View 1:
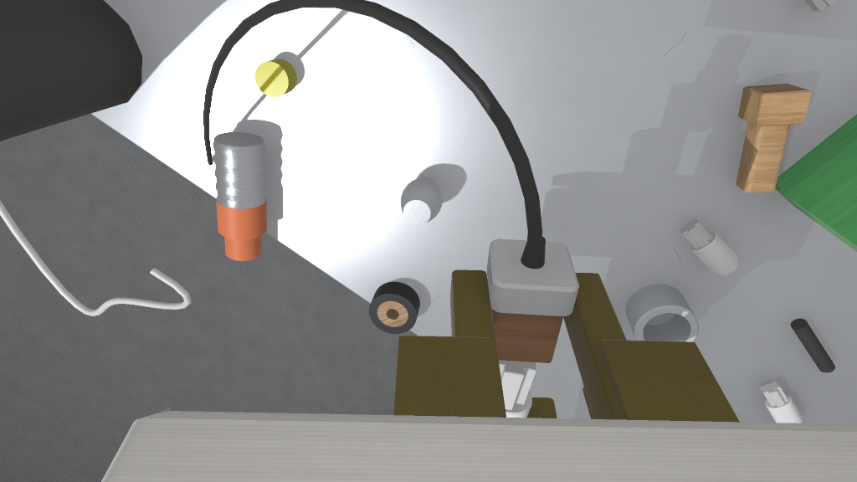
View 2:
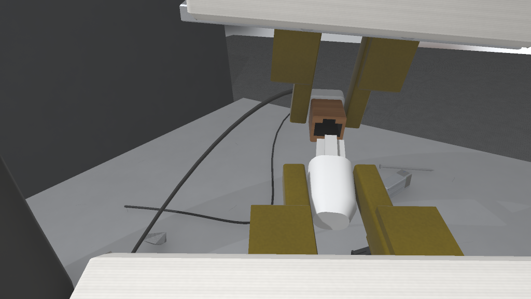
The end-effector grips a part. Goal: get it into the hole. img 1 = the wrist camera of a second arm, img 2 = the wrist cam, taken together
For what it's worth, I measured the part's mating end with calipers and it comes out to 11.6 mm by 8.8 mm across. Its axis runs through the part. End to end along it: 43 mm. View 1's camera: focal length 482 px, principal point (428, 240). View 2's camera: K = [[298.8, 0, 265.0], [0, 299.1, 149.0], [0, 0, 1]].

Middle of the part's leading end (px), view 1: (513, 357)
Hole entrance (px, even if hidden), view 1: (517, 338)
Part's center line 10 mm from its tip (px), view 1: (505, 381)
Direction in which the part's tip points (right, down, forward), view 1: [0.11, -0.81, -0.58]
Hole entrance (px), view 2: (327, 129)
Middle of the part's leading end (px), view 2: (329, 144)
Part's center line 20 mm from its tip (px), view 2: (330, 175)
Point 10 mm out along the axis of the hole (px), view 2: (329, 142)
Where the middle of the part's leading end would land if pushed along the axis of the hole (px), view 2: (327, 133)
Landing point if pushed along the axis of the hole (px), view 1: (518, 333)
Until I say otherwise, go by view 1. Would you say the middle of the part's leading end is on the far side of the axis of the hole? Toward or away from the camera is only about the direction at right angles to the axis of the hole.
Yes
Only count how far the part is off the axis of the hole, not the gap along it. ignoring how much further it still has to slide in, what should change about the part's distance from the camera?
make it closer
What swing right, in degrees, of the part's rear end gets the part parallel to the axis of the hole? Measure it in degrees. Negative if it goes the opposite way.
4.8
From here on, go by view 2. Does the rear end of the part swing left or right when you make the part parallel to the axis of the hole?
Right
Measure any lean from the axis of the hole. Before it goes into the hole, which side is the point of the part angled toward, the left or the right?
It's angled toward the right.
